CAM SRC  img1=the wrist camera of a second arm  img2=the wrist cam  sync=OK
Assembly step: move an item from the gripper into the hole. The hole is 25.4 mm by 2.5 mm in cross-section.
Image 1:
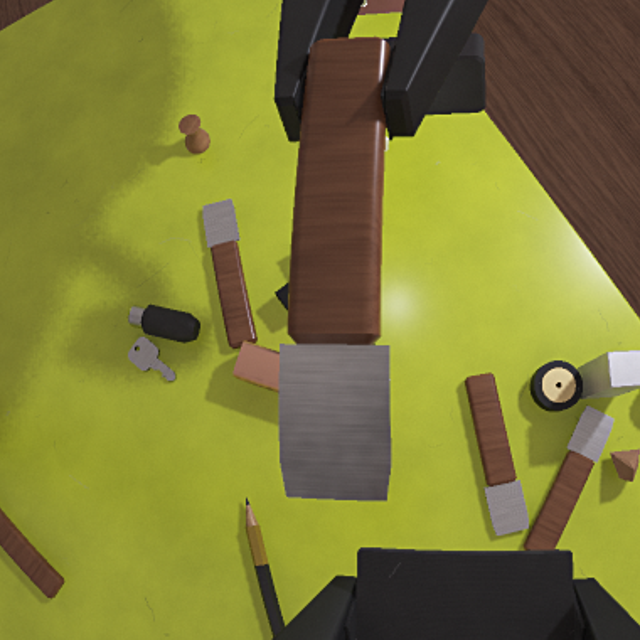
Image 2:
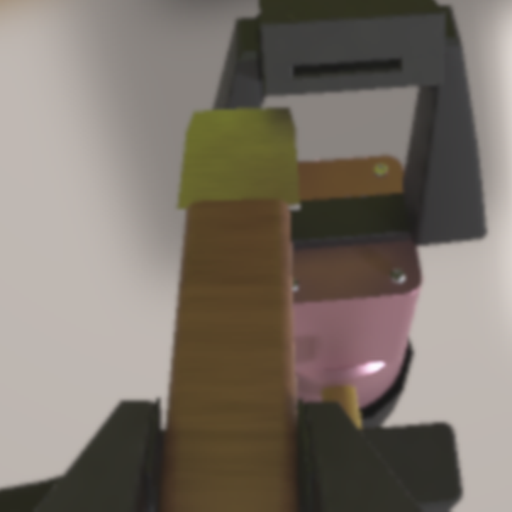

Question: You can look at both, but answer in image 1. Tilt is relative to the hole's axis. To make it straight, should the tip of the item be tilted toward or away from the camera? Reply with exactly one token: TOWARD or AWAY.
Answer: TOWARD
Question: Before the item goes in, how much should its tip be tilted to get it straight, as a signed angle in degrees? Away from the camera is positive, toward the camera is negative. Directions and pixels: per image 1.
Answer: -14°
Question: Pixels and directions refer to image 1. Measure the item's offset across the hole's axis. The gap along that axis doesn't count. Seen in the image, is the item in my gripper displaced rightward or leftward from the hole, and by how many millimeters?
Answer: Leftward, 25 mm
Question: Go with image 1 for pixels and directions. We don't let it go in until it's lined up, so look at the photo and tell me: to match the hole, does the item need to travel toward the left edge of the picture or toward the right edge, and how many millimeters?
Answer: Toward the right edge, 25 mm
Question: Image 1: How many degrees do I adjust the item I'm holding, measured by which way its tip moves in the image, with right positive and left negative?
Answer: -3°
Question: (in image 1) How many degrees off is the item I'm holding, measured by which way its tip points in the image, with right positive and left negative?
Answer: 3°
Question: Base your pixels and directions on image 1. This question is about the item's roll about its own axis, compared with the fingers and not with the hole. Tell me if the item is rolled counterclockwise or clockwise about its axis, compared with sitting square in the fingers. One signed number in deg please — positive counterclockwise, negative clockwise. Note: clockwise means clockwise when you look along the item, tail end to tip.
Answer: 5
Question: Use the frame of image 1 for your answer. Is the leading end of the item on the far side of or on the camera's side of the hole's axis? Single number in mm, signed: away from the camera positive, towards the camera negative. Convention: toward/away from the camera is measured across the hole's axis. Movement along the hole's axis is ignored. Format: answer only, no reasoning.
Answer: -2
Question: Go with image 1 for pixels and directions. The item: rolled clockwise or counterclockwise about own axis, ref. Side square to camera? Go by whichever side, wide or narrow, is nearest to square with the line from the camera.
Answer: clockwise
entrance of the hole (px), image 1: (456, 551)
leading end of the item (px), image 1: (335, 499)
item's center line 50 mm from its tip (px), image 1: (335, 265)
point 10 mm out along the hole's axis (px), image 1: (456, 505)
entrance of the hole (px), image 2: (346, 68)
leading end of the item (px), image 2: (241, 109)
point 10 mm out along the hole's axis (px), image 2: (351, 83)
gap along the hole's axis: 10 mm
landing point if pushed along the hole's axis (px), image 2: (241, 93)
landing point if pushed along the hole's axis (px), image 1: (333, 545)
